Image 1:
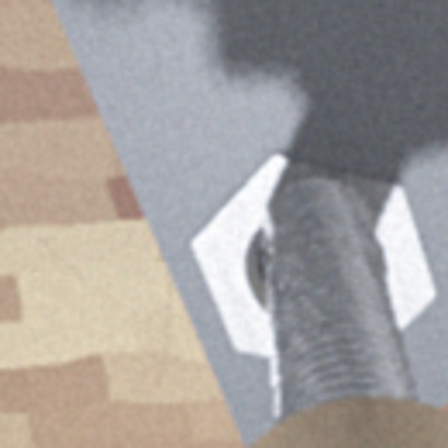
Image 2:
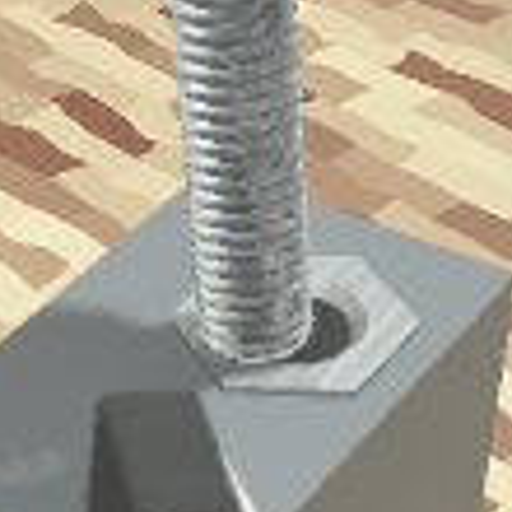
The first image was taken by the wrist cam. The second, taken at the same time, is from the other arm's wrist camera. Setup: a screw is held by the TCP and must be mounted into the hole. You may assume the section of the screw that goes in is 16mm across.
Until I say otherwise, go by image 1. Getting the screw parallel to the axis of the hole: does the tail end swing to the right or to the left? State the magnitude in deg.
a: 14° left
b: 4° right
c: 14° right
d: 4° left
d

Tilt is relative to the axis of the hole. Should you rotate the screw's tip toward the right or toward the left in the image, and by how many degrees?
Toward the right, 4°

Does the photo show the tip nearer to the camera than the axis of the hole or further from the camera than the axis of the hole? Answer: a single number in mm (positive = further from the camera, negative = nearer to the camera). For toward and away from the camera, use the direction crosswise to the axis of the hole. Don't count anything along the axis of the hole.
-6

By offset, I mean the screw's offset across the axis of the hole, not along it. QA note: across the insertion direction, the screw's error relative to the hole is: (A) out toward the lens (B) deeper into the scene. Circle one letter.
A

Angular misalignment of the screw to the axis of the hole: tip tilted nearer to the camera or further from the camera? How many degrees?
further, 2°

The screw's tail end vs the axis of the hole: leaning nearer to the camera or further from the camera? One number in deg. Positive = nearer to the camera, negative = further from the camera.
+2
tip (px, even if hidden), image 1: x=317, y=229
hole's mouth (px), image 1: x=316, y=269
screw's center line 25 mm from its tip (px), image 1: x=330, y=304
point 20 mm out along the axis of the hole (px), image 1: x=314, y=334
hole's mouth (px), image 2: x=292, y=319
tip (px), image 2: x=256, y=332
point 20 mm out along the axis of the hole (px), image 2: x=298, y=201
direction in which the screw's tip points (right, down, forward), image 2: [0.17, 0.76, 0.63]
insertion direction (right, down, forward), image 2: [0.10, 0.73, 0.67]
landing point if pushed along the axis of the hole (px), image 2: x=256, y=336
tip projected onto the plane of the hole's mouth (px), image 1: x=317, y=227

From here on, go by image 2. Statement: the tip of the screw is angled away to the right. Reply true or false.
true

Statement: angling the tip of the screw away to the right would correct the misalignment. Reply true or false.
false
